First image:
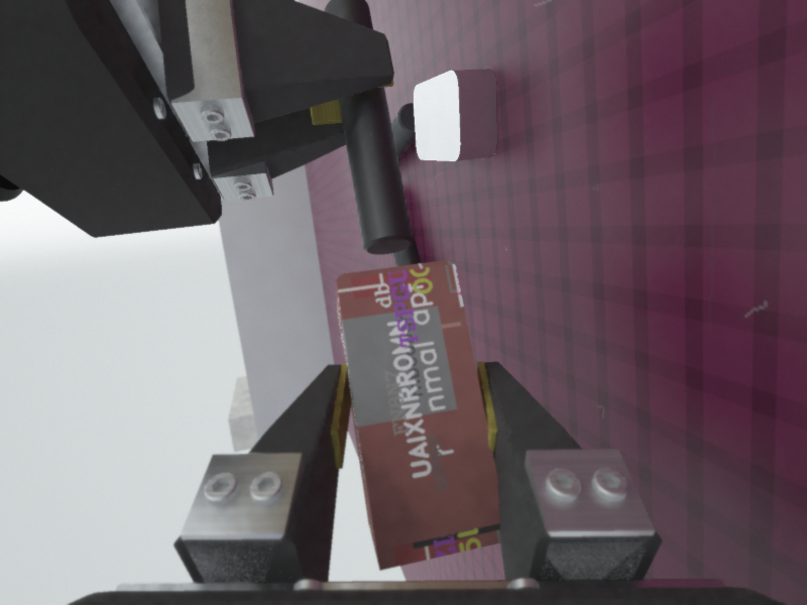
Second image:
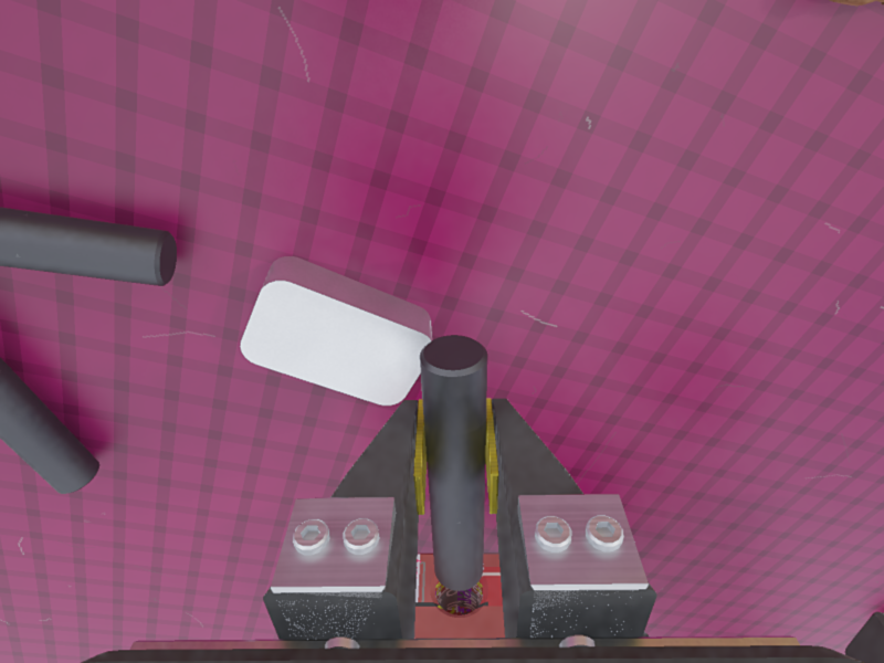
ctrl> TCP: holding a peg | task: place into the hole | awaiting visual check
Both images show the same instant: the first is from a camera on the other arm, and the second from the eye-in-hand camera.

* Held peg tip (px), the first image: x=389, y=247
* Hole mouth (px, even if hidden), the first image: x=394, y=281
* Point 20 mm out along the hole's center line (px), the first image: x=383, y=217
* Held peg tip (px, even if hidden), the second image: x=458, y=568
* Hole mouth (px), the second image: x=459, y=588
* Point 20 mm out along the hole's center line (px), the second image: x=458, y=550
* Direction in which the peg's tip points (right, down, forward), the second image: [0.03, 0.83, 0.56]
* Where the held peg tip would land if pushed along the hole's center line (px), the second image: x=459, y=588
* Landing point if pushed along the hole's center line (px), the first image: x=394, y=281
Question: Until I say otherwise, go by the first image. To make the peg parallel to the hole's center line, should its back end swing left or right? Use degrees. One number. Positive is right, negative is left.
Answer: 0
